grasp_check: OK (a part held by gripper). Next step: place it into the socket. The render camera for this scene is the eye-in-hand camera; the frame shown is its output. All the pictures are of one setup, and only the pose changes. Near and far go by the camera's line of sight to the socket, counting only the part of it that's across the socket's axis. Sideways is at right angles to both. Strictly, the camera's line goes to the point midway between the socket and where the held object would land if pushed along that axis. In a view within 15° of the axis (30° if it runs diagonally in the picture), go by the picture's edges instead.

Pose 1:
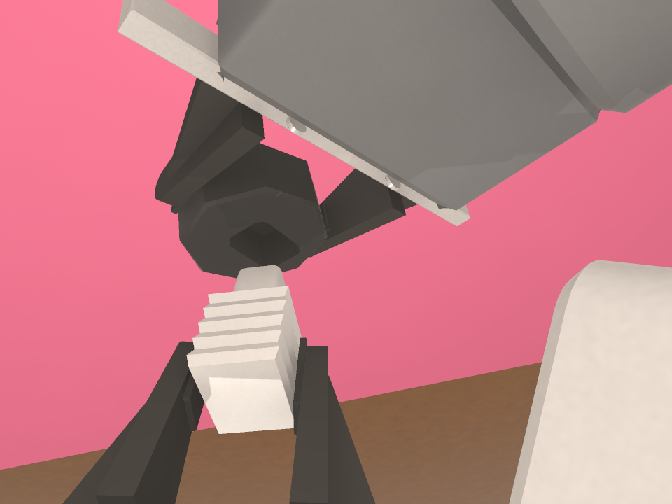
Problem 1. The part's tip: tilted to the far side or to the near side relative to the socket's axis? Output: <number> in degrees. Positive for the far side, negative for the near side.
20
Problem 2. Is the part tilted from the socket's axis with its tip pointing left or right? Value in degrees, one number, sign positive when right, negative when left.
13
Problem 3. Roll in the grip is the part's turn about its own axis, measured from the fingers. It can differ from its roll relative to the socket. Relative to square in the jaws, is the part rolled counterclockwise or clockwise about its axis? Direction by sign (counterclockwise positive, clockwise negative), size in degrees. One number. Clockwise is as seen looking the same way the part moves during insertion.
10
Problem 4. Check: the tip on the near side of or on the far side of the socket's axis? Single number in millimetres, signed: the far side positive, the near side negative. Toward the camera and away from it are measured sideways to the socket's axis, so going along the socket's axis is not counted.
-3.0

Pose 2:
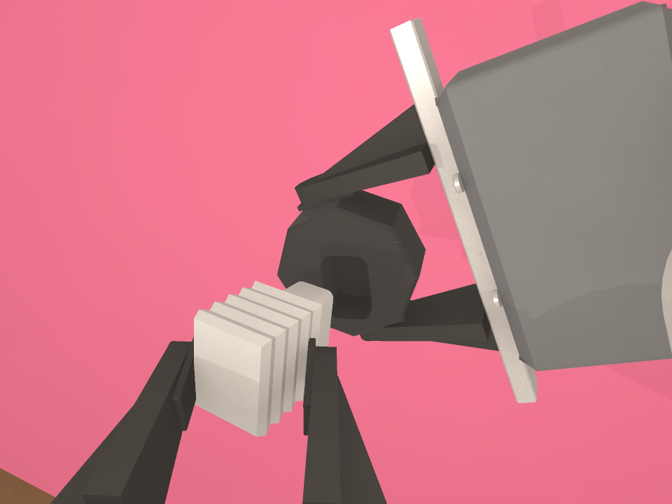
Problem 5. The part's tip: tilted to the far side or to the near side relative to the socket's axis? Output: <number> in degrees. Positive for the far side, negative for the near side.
2
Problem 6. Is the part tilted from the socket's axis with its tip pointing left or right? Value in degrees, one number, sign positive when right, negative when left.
17
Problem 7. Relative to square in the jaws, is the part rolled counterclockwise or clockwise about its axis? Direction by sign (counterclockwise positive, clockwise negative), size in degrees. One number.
-4
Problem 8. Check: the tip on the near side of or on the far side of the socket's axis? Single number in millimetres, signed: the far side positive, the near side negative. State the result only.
2.7

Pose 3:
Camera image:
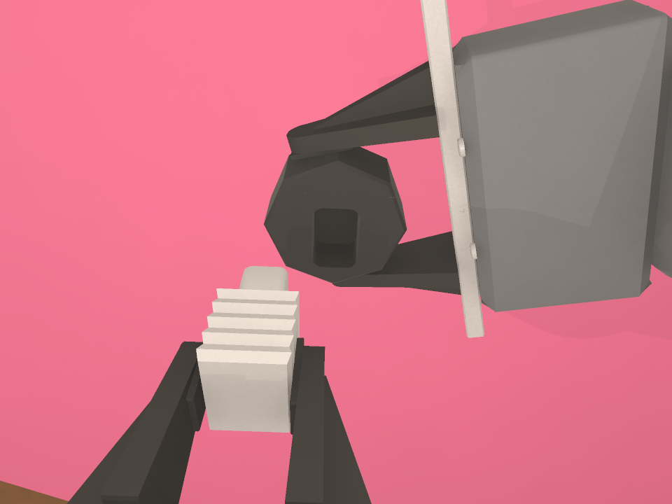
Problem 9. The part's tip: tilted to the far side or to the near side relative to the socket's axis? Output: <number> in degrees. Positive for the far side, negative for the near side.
-1
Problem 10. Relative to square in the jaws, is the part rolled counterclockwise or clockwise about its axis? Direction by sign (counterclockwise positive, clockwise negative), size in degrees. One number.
0
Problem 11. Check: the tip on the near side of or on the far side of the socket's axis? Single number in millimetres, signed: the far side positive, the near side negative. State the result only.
5.3

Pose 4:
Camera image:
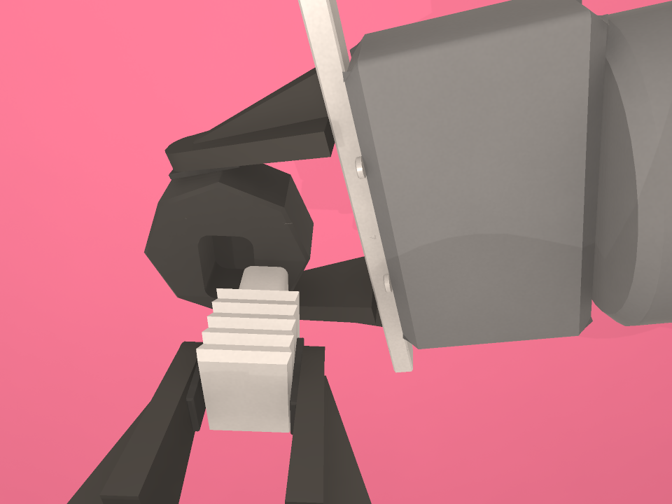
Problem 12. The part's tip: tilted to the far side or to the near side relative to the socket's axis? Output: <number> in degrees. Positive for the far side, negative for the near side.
1
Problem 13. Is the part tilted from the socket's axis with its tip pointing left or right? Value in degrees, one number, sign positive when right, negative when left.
0
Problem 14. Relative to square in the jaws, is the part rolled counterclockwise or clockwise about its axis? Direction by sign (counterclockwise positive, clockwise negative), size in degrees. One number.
0
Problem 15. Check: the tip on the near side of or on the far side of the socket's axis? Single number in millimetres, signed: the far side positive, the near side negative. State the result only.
4.5

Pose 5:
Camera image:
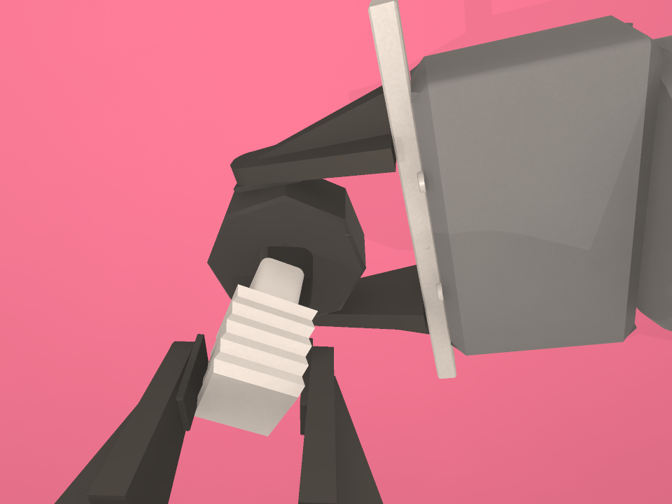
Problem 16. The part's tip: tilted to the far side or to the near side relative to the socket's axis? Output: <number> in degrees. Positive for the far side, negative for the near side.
-12
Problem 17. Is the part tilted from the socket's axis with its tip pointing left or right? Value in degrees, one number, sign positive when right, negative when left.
3
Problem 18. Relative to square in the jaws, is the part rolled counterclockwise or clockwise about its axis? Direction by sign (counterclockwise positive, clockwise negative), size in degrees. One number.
-20
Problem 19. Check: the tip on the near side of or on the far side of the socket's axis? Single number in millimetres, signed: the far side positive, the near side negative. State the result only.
-1.4

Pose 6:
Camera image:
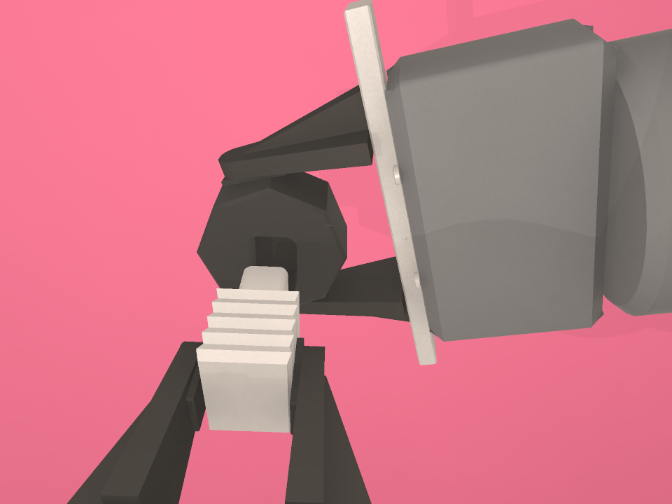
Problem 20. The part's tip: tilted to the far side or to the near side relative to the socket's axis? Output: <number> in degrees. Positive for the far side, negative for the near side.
0
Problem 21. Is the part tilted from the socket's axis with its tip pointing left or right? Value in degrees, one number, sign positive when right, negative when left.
0
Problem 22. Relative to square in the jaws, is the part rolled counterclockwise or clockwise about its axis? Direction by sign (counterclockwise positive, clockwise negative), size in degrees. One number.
0
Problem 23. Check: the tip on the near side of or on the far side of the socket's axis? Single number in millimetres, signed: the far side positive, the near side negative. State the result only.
0.0

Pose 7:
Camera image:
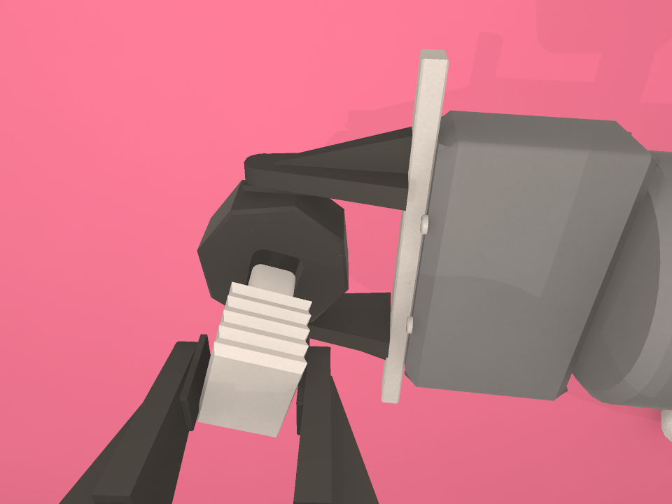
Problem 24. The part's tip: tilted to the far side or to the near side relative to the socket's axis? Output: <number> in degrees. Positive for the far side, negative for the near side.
0
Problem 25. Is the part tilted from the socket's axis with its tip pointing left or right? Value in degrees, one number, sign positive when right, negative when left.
0
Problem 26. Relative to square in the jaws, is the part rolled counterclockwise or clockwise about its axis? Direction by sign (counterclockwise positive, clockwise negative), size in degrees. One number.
-15
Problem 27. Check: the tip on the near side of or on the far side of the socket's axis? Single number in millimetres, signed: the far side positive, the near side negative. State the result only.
-0.6

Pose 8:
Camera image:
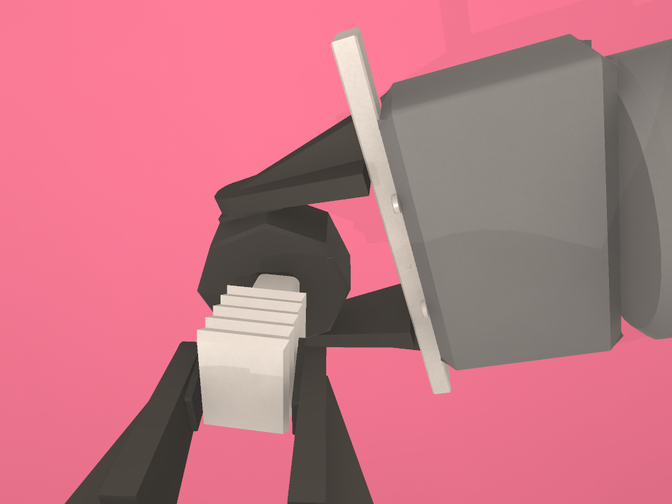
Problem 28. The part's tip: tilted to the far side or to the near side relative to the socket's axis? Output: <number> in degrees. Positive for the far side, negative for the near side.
7
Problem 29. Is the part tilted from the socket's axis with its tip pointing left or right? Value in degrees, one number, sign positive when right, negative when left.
8
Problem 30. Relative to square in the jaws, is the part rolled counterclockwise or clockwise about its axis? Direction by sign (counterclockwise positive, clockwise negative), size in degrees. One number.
0
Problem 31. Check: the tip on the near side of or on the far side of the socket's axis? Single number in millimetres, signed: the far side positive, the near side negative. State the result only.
-2.6
